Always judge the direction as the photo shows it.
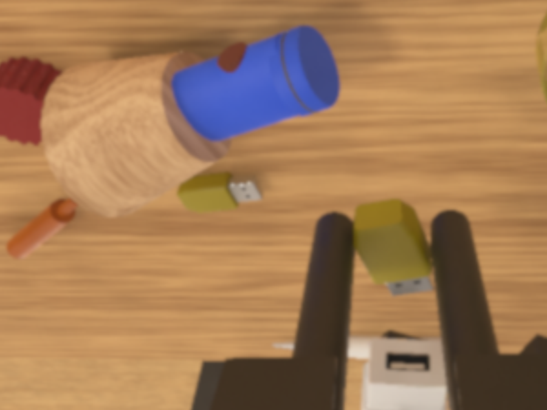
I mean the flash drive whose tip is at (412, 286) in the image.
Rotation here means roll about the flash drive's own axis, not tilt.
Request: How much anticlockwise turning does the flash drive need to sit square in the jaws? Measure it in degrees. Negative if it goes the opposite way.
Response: -1
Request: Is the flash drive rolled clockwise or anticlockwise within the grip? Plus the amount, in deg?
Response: 1 degree anticlockwise
